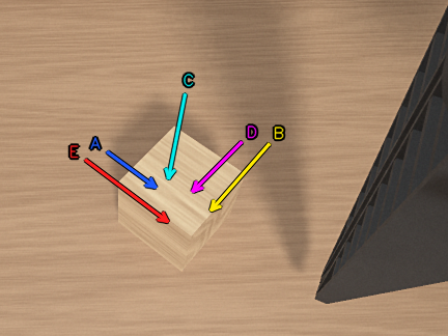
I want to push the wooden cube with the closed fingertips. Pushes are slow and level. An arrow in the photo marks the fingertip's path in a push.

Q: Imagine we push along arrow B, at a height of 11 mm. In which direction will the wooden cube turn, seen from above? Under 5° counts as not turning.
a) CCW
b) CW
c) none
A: b
